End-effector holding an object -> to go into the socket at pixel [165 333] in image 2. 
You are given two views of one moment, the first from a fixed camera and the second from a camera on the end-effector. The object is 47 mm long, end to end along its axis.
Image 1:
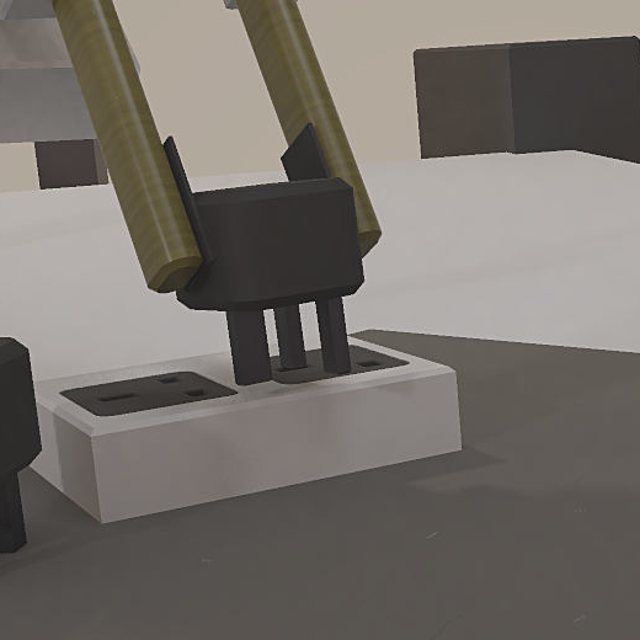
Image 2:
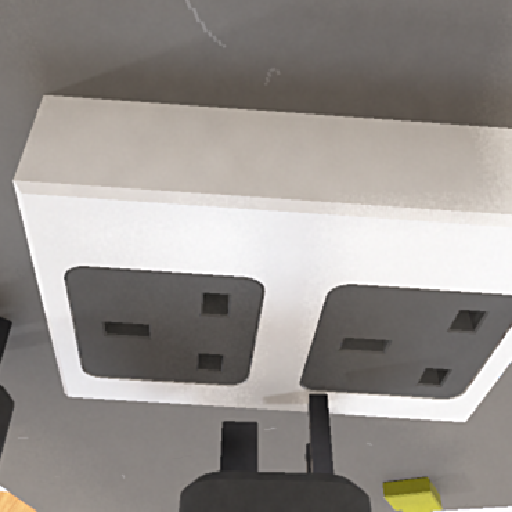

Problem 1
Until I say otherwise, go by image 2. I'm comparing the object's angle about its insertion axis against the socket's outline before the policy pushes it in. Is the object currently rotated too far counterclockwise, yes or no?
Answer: Yes.

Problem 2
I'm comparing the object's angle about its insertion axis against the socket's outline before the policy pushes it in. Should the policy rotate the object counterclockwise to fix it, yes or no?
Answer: No.

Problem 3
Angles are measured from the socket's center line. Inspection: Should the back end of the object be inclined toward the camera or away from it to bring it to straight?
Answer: The back end should be inclined 4° away from the camera.

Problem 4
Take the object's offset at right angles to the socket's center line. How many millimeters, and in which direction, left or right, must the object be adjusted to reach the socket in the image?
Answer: 23.6 mm, left

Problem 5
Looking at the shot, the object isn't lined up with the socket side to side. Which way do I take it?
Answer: Left

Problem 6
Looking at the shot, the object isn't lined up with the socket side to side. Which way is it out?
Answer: Right

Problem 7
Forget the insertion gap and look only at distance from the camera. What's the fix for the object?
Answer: Move it toward the camera.

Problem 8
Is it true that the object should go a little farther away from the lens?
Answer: No
